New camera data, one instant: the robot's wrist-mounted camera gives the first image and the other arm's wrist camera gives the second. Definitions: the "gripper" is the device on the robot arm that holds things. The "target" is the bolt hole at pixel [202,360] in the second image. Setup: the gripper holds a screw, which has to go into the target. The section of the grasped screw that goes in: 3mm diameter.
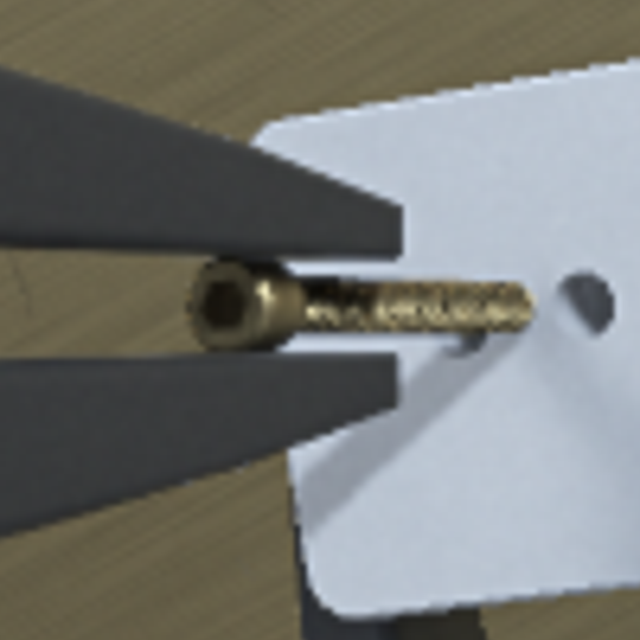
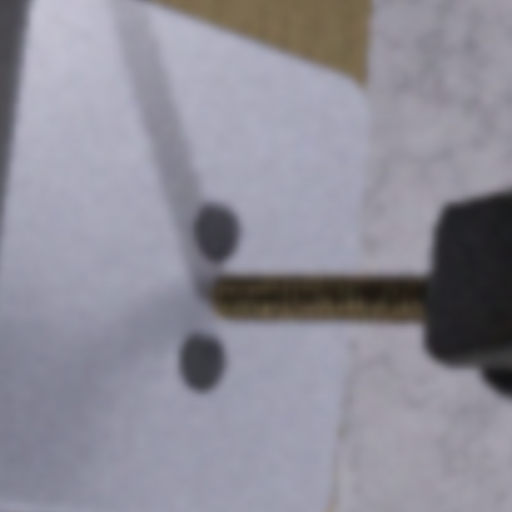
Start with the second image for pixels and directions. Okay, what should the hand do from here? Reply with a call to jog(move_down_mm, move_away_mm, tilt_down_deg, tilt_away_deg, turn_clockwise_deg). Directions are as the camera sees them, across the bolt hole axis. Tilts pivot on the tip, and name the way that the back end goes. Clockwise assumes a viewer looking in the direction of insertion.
jog(3.8, -1.1, -1, -6, 0)
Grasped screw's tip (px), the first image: [513, 307]
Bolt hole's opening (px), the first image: [583, 305]
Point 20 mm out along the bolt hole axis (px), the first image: [369, 347]
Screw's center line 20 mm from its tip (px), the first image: [286, 305]
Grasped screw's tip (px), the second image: [223, 296]
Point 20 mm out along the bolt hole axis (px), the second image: [481, 359]
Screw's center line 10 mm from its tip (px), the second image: [369, 298]
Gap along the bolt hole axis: 0.6 mm
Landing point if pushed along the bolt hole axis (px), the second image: [215, 297]
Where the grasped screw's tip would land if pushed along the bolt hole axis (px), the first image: [519, 306]
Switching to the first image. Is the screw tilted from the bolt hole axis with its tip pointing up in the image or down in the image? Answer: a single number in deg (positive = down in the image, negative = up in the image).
6
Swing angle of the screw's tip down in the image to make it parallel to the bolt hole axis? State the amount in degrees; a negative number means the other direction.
-6
